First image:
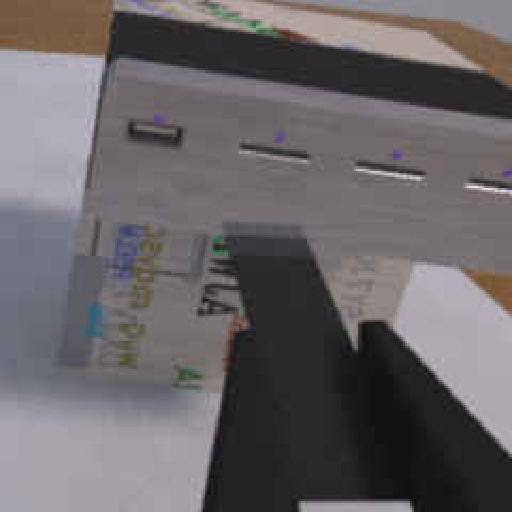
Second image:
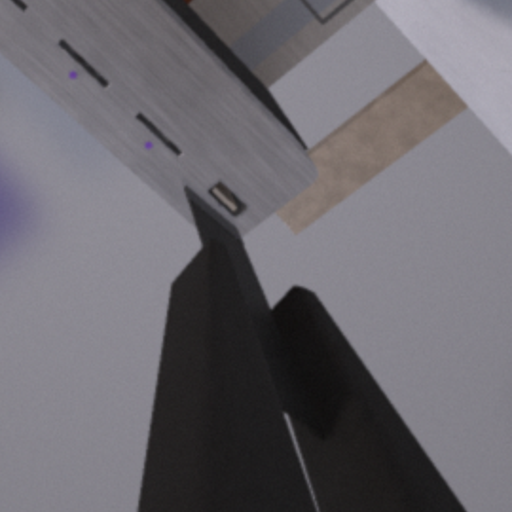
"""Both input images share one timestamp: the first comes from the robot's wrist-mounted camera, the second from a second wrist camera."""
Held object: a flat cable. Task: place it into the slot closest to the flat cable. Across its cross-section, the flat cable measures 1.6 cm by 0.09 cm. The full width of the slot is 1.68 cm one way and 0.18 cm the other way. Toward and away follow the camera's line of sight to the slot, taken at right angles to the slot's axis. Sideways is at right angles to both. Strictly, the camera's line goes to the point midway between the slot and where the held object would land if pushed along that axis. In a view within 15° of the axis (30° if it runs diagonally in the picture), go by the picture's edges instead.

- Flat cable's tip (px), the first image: [261, 225]
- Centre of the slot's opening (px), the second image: [159, 135]
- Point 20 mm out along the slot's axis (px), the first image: [294, 196]
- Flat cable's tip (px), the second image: [207, 198]
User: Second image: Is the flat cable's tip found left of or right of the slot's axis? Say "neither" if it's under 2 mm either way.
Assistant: Right
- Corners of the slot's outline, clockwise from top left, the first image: [240, 144], [311, 154], [309, 161], [239, 150]
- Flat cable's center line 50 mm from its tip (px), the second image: [275, 381]
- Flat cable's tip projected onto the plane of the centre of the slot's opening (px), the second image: [189, 141]
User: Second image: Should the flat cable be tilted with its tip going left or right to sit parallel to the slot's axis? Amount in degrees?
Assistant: Right, 2 deg
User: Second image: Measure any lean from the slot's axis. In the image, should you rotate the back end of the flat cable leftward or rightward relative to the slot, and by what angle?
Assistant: Leftward, 2°
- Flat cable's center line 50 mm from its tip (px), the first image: [345, 463]
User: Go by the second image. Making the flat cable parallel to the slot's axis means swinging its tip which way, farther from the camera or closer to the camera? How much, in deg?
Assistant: Closer, 4 deg
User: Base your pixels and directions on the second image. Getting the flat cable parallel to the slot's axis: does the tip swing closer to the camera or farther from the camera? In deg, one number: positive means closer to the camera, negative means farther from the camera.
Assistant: 4
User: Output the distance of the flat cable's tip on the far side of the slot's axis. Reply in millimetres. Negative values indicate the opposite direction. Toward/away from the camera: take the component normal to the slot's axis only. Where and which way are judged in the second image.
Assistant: 4.1
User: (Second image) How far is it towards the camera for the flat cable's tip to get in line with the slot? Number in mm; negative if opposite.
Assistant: 4.1
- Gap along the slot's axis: 25.7 mm
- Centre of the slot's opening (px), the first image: [275, 152]
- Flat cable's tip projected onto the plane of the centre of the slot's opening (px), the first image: [241, 165]
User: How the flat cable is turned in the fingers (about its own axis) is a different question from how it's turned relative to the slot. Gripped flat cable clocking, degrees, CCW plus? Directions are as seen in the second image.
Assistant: -10°
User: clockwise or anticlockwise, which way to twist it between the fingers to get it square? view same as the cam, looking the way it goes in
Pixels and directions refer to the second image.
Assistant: anticlockwise
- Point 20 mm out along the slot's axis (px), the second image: [168, 177]
